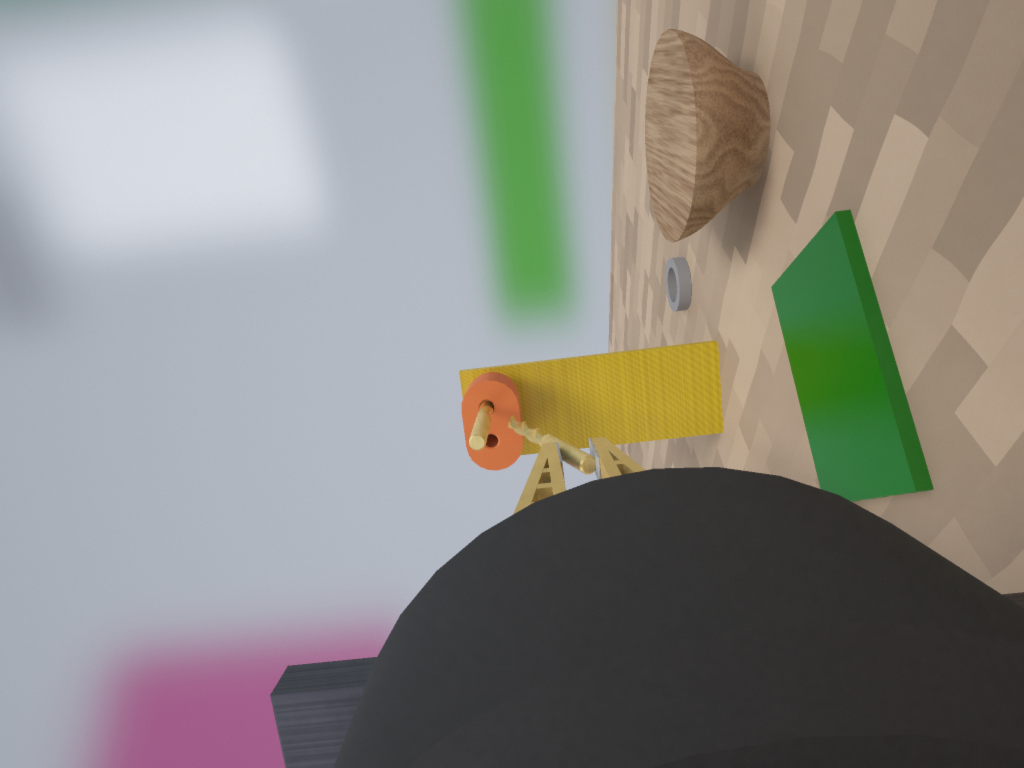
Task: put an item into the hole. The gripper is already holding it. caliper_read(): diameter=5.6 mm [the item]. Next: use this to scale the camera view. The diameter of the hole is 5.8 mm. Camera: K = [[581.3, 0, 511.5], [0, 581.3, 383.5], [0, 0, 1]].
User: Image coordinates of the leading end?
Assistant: (511, 421)
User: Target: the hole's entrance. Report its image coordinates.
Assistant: (491, 441)
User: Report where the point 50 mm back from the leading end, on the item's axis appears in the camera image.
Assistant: (559, 448)
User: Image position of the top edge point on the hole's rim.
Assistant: (491, 434)
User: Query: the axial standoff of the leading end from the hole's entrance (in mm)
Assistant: 9 mm
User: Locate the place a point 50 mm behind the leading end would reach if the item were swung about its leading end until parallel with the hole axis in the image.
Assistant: (509, 458)
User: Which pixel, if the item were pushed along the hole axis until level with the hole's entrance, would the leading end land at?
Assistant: (511, 416)
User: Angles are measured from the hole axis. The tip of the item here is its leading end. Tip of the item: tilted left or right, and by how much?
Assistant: Left by 19°
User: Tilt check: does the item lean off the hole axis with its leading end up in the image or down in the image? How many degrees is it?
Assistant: down, 3 degrees
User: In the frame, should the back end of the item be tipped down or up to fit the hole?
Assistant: down
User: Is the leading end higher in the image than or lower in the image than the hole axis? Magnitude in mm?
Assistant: higher, 11 mm
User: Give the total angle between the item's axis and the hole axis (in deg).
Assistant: 19 degrees
